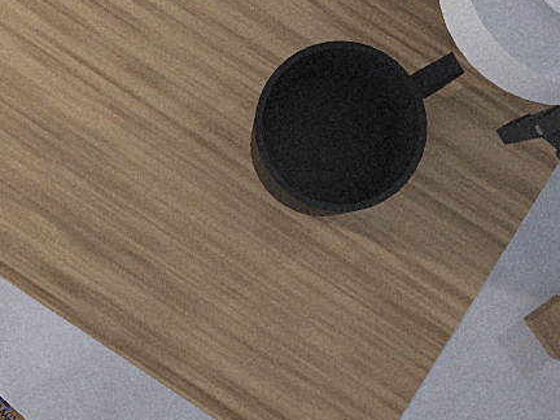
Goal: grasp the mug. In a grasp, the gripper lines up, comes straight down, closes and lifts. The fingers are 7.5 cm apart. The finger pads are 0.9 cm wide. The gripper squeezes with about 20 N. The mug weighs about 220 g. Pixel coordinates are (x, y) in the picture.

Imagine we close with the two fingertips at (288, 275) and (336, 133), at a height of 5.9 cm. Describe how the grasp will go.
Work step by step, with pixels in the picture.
Way in: clear.
The fingers overlap it by 2.9 cm from their tips.
Width at the pads: 0.3 cm
Once gripped, the pads press on it head-on.
Weight: about 220 g
Center of mass: (338, 132), 4.3 cm horizontally from the middle of where it's gripped
The pads can hold that.
Answer: It's held firmly, and lifts cleanly.
